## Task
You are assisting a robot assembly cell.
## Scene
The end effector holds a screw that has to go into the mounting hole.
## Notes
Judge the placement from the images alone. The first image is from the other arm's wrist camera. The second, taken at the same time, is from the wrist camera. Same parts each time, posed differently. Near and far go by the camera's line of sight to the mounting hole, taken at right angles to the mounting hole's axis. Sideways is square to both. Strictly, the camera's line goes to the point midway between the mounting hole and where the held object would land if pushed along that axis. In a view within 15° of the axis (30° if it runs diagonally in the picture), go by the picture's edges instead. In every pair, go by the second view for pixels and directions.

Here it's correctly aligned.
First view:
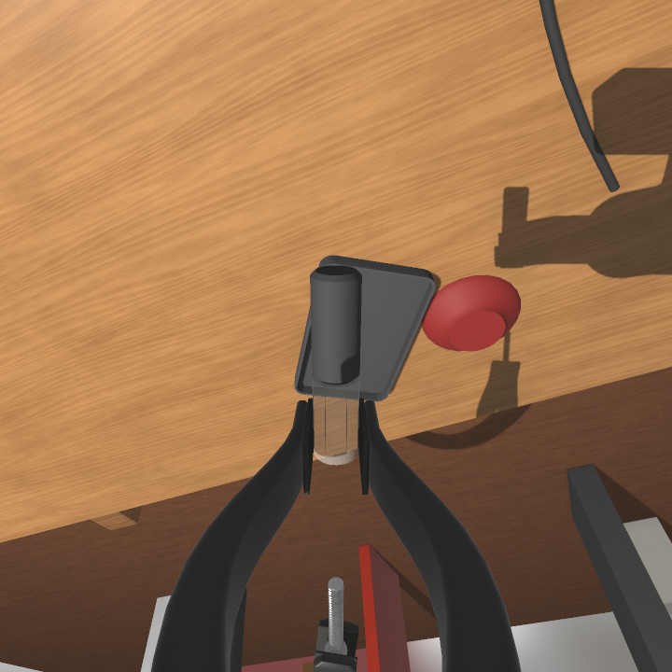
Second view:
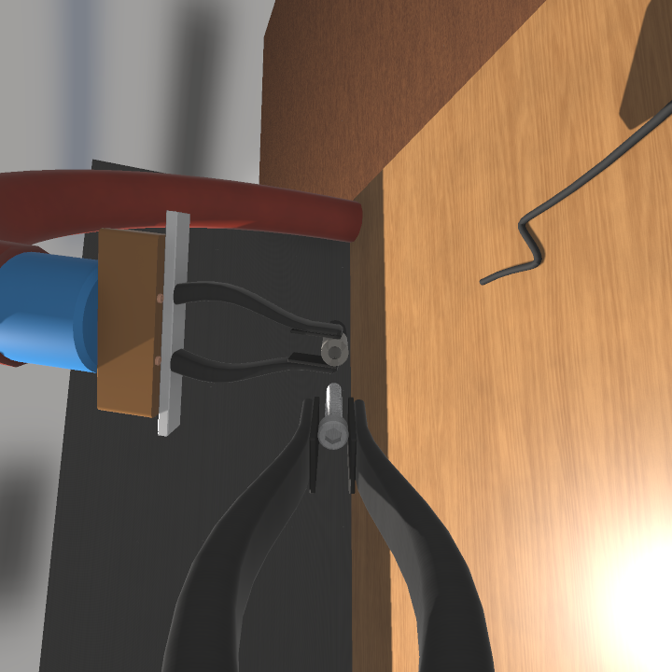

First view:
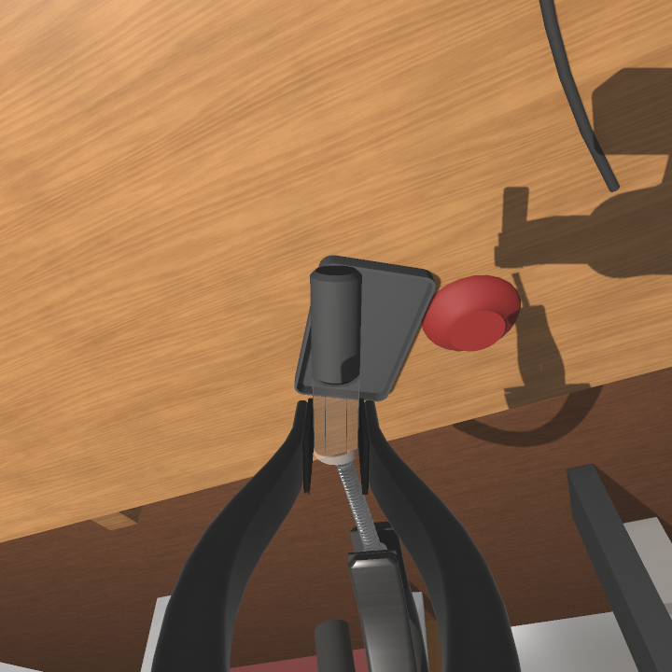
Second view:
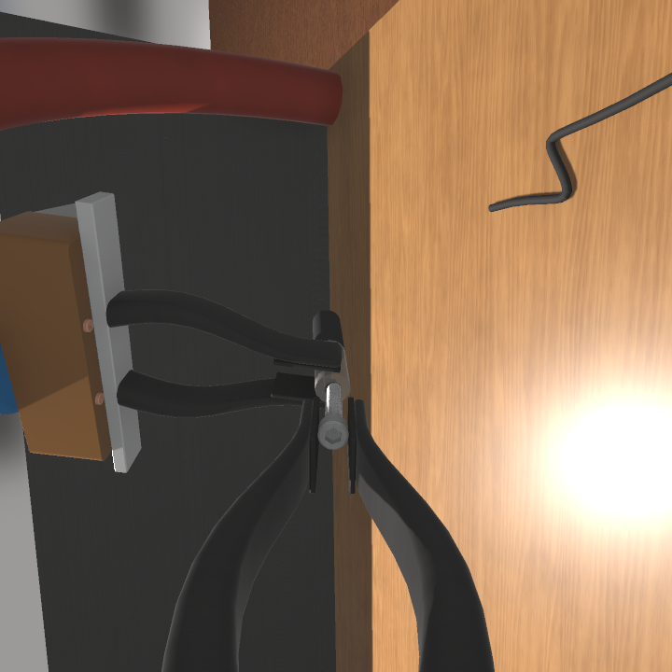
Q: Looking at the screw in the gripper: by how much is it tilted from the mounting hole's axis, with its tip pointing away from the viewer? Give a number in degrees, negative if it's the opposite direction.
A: 17.5

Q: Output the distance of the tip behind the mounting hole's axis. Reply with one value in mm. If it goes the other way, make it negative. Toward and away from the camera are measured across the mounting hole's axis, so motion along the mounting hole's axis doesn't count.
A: -2.7

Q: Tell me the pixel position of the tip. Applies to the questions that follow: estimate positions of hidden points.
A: (334, 389)

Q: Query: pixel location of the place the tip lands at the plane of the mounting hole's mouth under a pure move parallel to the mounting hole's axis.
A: (333, 383)

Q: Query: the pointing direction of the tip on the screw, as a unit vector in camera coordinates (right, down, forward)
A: [0.00, -0.21, 0.98]

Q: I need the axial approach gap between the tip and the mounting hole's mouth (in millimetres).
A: 4.2 mm

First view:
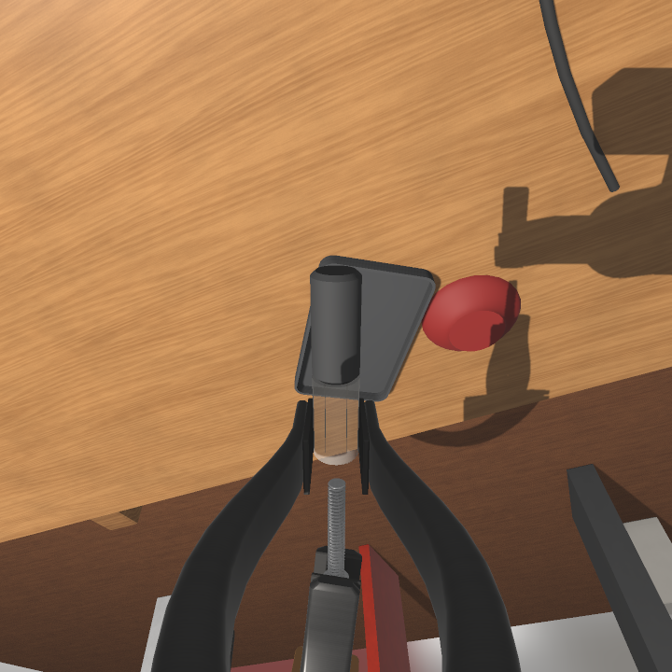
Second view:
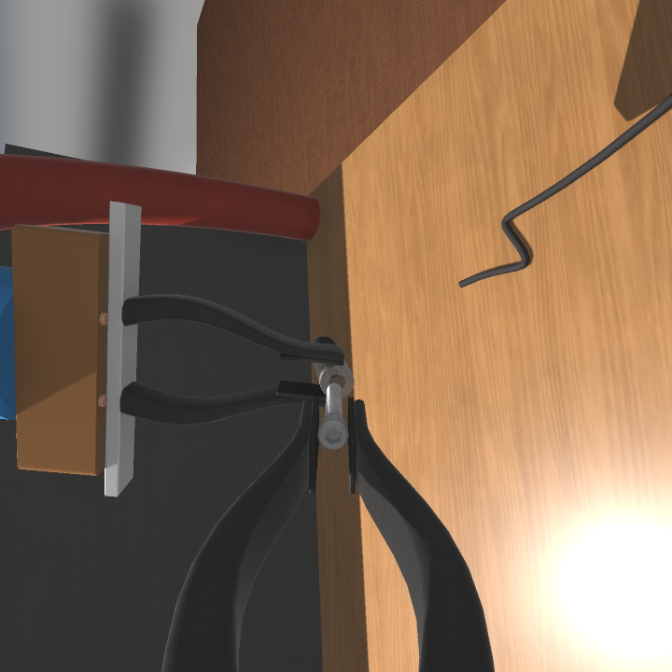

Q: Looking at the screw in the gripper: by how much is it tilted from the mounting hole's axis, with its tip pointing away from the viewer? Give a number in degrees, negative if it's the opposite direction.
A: 2.9

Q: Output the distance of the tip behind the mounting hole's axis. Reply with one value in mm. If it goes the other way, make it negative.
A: -1.5

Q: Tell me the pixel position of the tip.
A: (334, 389)

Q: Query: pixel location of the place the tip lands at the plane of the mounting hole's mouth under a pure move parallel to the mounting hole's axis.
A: (330, 381)

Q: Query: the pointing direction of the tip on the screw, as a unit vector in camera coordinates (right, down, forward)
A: [0.00, -0.21, 0.98]

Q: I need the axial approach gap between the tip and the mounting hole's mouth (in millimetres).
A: 10.6 mm
